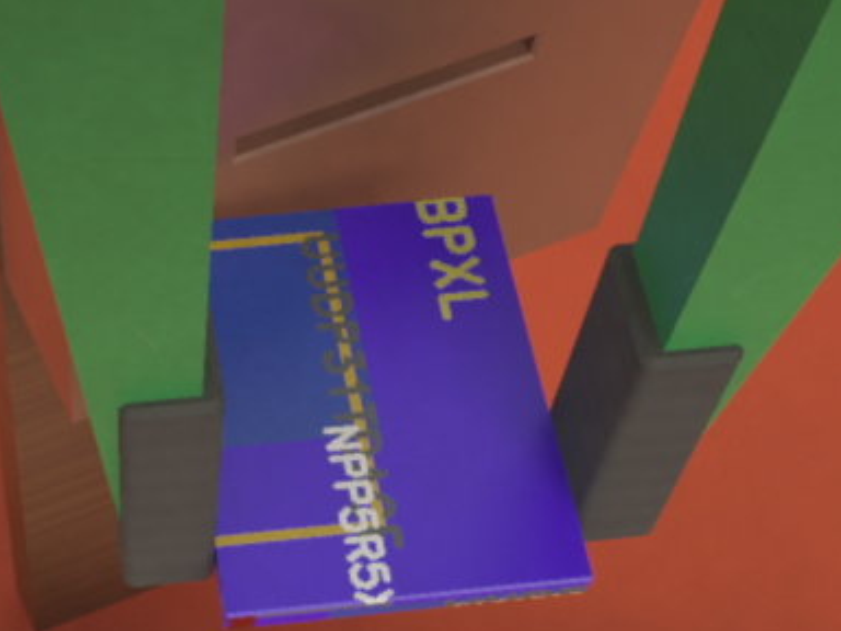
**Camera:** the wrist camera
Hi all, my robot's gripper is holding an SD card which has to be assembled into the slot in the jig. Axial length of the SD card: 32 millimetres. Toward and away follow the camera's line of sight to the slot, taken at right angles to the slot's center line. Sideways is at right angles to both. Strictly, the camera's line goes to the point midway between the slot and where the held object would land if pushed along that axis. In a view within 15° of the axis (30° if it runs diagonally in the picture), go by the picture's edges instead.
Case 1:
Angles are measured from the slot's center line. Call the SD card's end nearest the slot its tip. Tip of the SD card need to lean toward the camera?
Yes
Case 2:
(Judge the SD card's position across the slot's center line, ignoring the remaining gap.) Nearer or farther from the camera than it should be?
farther
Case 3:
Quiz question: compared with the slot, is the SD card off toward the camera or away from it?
Away from it
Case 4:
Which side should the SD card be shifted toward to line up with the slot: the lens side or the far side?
the lens side
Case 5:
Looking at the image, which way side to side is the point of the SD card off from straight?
Right
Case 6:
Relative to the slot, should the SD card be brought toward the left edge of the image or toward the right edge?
It should be brought toward the right edge.
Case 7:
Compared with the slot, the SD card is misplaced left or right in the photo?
Left
